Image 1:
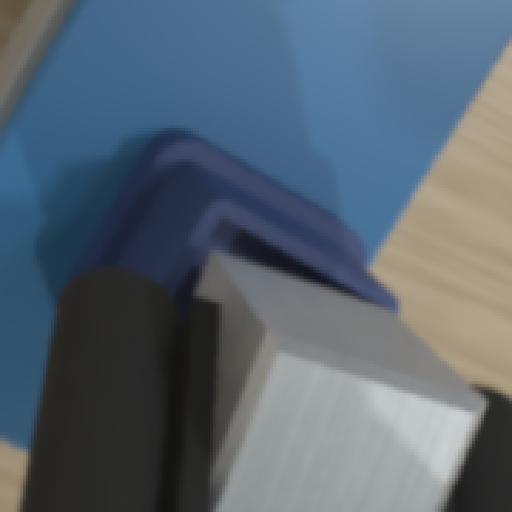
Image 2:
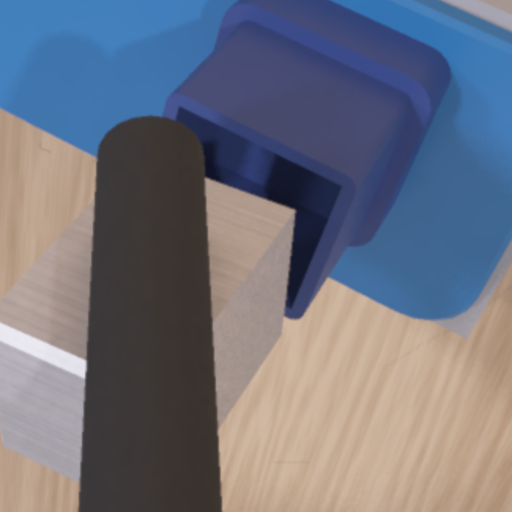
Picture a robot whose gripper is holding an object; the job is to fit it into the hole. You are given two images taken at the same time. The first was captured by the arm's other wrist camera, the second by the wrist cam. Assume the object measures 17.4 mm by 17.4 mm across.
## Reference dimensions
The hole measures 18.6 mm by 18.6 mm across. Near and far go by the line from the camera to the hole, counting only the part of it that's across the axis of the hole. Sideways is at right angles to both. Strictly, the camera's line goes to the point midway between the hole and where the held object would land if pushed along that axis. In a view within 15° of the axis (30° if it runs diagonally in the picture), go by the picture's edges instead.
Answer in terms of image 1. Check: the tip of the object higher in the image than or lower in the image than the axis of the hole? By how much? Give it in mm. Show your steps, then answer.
Tip at [267, 368], hole at [253, 347]
Gap along the axis ≈ 5.6 mm
Pushed straight in, it lands at [253, 347]
Its miss has a component of 0.7 px toward the bottom of the picture
Scale that way ≈ 10.11 px/mm
Offset = 0.7 / 10.11 = 0.1 mm
Final answer: lower, 0.1 mm

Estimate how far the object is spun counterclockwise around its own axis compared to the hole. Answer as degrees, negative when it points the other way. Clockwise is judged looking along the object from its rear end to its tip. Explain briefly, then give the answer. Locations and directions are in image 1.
Across its tip, its midline runs from [237, 445] to [297, 288]
Matched to the hole, that would run from [223, 440] to [311, 294]
So it's rolled about 11° counterclockwise
Final answer: 11
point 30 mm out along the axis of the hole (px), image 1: [343, 478]
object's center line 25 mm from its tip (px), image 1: [329, 467]
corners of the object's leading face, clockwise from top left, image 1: [217, 261], [375, 314], [314, 468], [157, 421]
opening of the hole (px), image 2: [237, 211]
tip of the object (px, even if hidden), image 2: [215, 240]
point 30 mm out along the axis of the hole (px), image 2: [95, 392]
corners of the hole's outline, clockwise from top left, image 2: [179, 105], [342, 186], [291, 309], [144, 232]
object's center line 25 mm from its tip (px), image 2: [85, 405]
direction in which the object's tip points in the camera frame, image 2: [0.50, -0.58, 0.64]
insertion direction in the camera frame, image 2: [0.47, -0.55, 0.69]
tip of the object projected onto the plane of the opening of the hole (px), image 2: [237, 211]
